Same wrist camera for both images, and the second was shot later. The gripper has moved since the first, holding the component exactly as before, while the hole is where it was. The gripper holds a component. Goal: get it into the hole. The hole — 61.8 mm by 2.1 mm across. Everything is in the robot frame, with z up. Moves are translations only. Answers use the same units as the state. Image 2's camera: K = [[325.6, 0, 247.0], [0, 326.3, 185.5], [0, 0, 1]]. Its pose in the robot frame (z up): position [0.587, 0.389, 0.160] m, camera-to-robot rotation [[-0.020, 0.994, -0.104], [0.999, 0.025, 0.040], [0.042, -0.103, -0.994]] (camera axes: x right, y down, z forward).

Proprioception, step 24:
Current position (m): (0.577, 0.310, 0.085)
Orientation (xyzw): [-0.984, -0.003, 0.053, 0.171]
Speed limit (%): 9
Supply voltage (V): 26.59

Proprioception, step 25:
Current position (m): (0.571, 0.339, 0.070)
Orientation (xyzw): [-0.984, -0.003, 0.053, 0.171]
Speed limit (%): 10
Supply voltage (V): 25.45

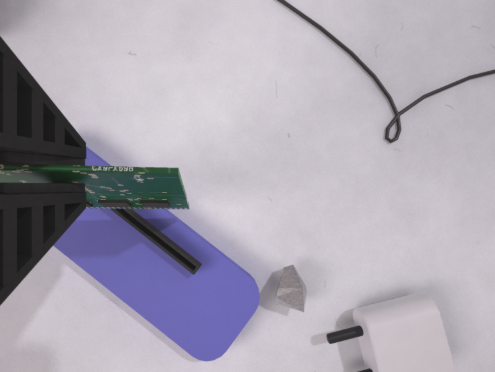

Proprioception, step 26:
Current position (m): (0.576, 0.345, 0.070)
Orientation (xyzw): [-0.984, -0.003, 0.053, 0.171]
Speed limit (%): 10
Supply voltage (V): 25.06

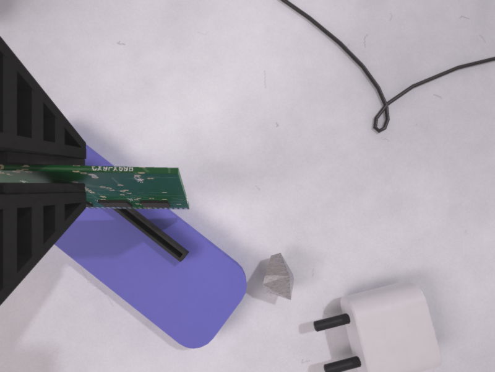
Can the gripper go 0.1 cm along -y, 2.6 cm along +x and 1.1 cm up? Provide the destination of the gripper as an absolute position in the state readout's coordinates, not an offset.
(0.602, 0.344, 0.081)

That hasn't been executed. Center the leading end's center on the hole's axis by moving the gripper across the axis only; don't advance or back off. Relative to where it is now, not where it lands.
(0.002, 0.002, 0.000)
